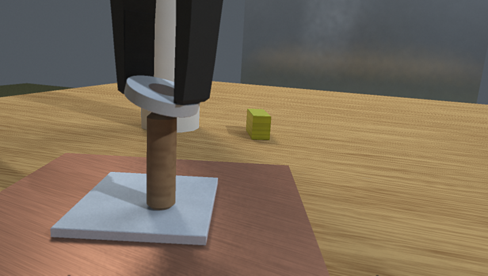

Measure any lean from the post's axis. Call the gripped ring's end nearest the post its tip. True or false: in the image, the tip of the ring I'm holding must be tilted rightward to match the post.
True
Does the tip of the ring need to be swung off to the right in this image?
Yes.
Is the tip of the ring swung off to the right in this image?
No.
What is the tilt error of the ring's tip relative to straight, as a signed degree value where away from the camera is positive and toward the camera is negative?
+11.1°
